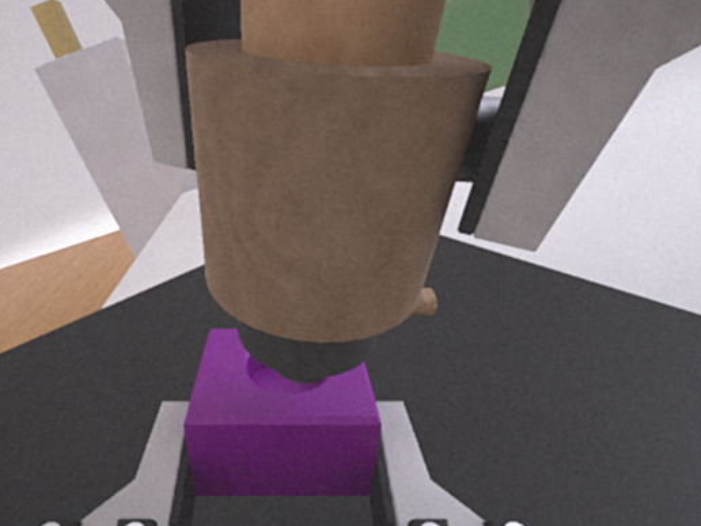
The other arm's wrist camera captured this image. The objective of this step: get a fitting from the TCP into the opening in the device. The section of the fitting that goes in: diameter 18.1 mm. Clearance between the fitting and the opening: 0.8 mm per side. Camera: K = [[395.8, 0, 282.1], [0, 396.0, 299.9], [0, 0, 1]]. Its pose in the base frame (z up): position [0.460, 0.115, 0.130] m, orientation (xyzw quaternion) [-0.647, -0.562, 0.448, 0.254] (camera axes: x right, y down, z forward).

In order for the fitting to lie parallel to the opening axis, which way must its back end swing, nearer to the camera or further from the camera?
Further

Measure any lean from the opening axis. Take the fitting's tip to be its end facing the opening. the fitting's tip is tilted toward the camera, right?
no

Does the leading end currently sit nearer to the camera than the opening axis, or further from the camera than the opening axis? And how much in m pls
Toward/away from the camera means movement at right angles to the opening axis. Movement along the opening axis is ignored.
0.0122 m nearer

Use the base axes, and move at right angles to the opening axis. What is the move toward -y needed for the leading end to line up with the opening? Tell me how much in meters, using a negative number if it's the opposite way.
0.0030

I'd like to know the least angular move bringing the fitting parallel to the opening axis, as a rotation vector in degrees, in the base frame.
[3, -7, 2]

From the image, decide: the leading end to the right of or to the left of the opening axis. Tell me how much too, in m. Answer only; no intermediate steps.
0.0033 m right

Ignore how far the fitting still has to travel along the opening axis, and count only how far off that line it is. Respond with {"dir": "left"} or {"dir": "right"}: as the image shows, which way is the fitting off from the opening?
{"dir": "right"}

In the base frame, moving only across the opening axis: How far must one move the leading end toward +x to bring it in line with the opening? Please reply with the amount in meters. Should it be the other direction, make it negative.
-0.0122

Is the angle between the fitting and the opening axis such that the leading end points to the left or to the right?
Left

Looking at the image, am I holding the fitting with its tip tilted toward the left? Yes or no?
Yes

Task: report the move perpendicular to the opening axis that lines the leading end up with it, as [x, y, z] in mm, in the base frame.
[-12.2, -3.0, 0.9]

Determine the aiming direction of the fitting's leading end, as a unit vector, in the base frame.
[-0.13, -0.34, -0.93]
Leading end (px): (303, 357)
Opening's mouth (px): (287, 361)
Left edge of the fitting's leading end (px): (269, 355)
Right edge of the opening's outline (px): (329, 362)
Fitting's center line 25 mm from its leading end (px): (315, 243)
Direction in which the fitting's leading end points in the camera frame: [-0.04, 0.80, 0.60]
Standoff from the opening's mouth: 0.0111 m
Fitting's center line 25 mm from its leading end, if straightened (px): (307, 235)
